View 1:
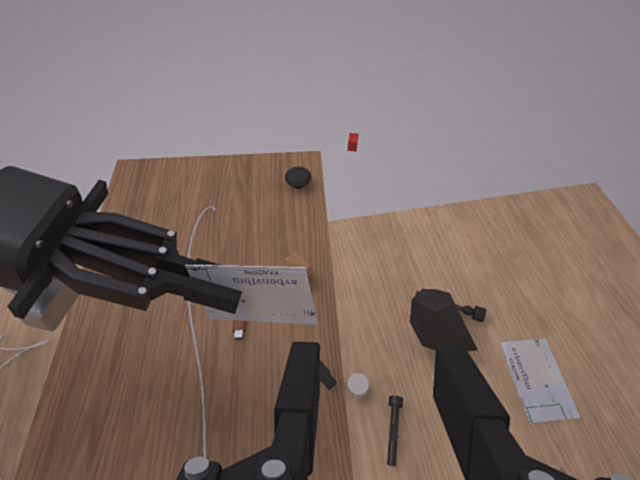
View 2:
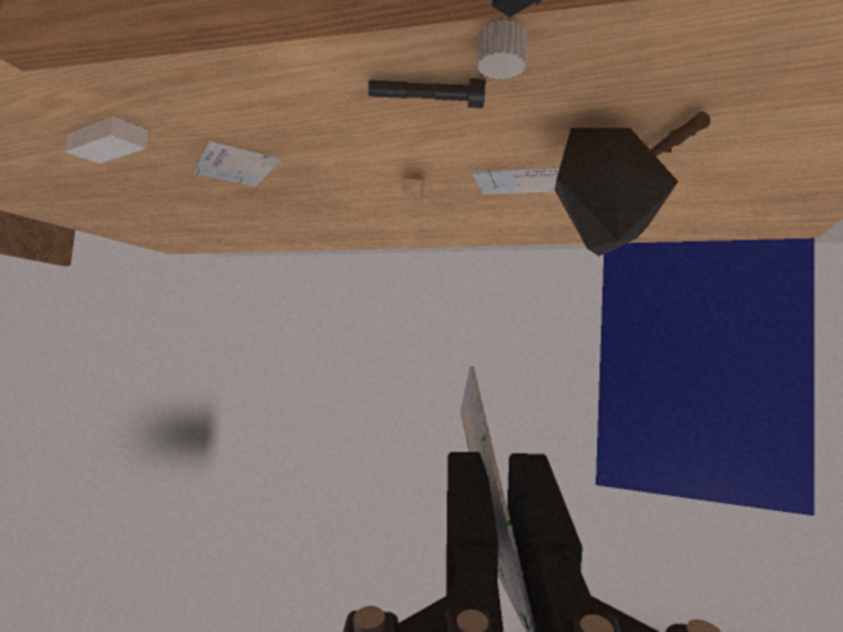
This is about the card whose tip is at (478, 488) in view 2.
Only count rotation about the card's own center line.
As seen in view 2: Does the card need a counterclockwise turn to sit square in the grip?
no
